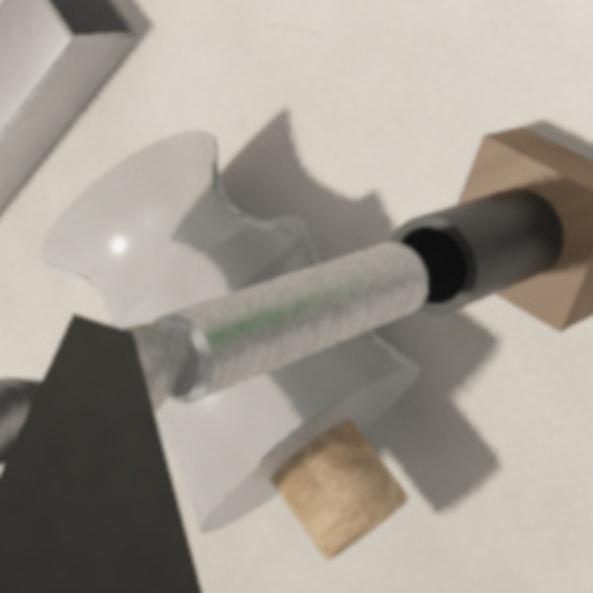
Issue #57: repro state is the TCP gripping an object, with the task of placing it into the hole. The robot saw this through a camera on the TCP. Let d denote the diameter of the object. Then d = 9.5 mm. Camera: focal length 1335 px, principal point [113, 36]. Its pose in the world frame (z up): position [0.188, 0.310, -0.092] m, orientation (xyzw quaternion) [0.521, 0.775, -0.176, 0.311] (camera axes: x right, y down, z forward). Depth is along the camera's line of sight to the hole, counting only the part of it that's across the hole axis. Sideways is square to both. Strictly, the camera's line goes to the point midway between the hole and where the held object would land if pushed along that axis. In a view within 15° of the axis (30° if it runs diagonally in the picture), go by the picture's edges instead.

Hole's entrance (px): [430, 265]

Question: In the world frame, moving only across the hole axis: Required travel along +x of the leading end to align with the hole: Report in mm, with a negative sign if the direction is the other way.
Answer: 0.6
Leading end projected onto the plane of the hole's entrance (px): [436, 263]
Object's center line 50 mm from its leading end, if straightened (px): [152, 367]
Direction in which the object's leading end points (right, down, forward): [0.67, -0.05, 0.74]
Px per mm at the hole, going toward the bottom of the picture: 7.5

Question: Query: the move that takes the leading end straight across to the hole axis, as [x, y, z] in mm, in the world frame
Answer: [0.6, -0.7, 0.0]
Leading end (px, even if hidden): [398, 277]

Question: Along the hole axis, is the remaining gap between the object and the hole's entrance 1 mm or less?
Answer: No
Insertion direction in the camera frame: [0.67, -0.05, 0.74]

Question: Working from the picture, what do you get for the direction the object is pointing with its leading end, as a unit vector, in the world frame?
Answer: [0.00, 0.00, -1.00]
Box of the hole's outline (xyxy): [395, 226, 467, 304]
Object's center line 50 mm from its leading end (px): [152, 367]

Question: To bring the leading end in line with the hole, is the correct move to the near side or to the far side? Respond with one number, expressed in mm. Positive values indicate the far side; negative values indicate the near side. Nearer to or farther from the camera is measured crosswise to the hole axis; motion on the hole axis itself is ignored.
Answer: 0.9
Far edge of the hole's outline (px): [399, 276]
